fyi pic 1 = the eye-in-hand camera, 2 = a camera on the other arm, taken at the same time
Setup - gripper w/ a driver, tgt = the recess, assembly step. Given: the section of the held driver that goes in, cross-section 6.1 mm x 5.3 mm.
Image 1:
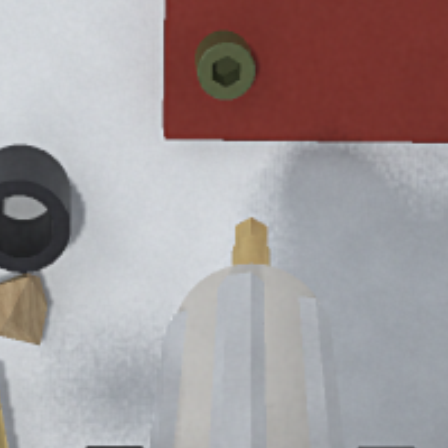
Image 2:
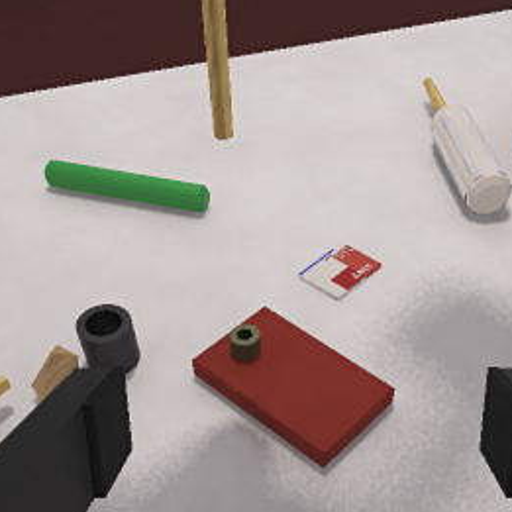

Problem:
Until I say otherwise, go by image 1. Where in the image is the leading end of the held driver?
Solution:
(251, 234)
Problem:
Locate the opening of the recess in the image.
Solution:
(226, 72)
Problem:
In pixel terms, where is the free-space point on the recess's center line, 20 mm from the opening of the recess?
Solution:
(234, 106)
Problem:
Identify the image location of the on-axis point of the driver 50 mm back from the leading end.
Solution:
(250, 348)
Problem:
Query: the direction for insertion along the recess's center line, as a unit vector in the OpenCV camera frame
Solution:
[-0.11, -0.58, 0.81]
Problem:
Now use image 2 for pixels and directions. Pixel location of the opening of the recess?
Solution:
(244, 334)
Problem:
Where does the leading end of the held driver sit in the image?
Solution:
(223, 137)
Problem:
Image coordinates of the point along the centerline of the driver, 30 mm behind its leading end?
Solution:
(215, 27)
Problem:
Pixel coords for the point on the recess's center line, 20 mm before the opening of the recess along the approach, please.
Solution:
(241, 296)
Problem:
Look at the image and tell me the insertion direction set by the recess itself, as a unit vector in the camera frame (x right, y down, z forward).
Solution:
[-0.01, 0.62, 0.79]
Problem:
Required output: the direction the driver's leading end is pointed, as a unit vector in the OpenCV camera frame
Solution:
[0.00, 0.72, 0.69]
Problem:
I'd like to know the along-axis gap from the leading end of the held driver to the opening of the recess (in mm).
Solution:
82.1 mm
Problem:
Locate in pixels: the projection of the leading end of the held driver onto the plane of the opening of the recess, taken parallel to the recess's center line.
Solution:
(240, 330)
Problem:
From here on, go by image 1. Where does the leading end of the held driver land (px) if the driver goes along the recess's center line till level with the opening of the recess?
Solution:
(213, 68)
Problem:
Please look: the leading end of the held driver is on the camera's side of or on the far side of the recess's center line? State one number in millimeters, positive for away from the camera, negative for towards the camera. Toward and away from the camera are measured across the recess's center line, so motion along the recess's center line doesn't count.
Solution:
-1.5
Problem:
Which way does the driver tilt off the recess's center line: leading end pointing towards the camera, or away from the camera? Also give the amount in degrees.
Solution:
away, 7.4 degrees
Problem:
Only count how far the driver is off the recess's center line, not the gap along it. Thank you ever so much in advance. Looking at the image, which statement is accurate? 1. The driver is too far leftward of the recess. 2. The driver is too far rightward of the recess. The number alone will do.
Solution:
1
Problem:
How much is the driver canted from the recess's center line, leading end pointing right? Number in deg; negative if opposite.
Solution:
+4.0
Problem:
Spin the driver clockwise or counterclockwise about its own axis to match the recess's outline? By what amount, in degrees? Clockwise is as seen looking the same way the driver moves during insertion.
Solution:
clockwise, 2.1 degrees
